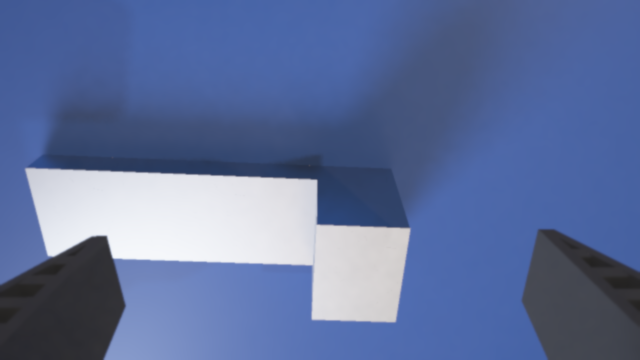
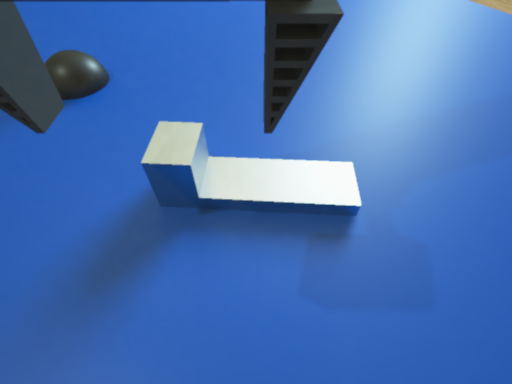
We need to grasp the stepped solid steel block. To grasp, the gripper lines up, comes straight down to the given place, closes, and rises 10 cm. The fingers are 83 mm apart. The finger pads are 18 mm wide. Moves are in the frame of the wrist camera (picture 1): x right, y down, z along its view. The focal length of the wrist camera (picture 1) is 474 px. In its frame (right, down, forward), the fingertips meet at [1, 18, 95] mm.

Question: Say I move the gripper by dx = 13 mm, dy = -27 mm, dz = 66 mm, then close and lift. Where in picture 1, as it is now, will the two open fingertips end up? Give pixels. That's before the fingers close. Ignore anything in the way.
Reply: [236, 154] and [480, 150]

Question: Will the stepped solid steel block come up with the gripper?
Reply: No.
